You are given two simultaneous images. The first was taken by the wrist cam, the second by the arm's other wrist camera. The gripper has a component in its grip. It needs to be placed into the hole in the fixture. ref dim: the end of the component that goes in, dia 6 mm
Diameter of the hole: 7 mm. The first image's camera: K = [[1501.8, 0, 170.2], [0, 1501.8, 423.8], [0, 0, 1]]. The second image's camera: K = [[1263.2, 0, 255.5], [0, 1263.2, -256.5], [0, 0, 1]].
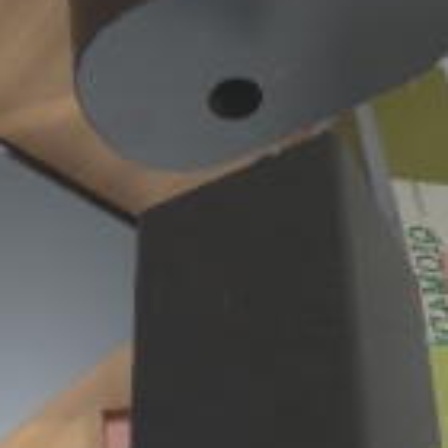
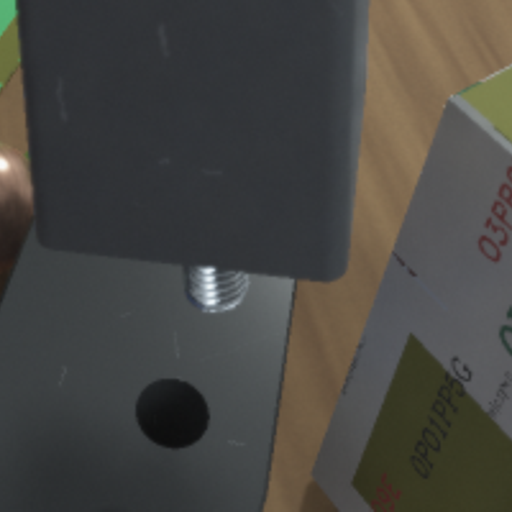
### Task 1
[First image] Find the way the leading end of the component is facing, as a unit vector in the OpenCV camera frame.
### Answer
[0.02, -0.69, 0.73]
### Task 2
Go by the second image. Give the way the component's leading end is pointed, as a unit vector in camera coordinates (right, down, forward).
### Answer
[0.00, 0.90, 0.44]
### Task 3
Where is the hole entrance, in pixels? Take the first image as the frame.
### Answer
x=235, y=99
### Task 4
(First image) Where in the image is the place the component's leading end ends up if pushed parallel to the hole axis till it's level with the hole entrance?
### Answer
x=262, y=93
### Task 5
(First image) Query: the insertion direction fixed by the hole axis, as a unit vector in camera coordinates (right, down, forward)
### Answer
[-0.09, -0.80, 0.59]
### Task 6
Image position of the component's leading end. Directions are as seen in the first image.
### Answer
x=276, y=169
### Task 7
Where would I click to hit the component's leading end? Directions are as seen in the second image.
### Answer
x=216, y=287
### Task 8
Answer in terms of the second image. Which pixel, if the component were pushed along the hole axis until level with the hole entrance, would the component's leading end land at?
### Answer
x=189, y=384
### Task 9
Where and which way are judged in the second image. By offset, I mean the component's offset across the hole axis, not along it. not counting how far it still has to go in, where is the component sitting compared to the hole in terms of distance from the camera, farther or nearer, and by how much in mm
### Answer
farther, 3 mm
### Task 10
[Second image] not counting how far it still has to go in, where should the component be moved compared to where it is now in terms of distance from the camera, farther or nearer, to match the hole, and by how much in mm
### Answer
nearer, 3 mm
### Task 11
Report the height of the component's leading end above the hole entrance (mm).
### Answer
14 mm
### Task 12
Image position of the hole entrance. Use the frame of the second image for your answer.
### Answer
x=172, y=412
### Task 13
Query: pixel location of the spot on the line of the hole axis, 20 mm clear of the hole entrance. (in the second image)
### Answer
x=212, y=266
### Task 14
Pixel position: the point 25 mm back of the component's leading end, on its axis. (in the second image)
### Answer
x=211, y=72
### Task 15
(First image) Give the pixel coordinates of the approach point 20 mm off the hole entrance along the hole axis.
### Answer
x=254, y=213
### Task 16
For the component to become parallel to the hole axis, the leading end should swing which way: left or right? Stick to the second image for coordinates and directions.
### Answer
Left
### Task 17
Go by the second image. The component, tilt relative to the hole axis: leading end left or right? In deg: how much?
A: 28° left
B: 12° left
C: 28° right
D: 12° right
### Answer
D
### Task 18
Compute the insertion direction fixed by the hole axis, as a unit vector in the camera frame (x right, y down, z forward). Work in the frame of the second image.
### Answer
[-0.20, 0.87, 0.45]
